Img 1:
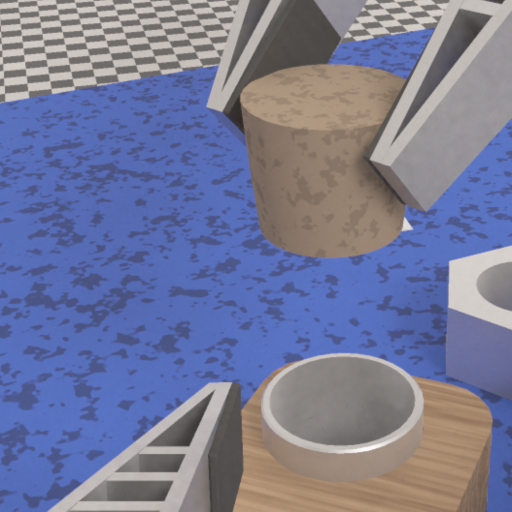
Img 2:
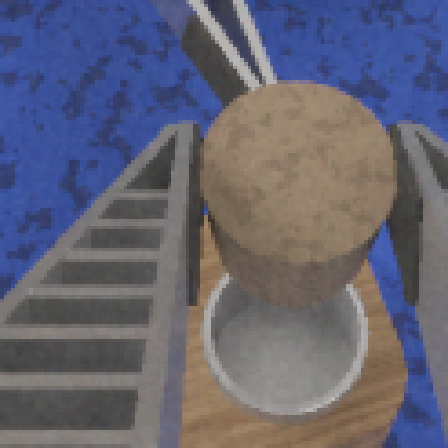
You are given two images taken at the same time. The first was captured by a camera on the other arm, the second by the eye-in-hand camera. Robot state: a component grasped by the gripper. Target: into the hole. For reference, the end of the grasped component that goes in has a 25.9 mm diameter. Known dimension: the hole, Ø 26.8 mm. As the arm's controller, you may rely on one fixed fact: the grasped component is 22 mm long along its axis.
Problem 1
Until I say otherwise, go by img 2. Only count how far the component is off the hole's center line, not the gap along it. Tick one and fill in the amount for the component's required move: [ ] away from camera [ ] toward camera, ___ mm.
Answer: Toward camera, 2 mm

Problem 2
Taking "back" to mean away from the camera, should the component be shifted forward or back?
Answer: forward
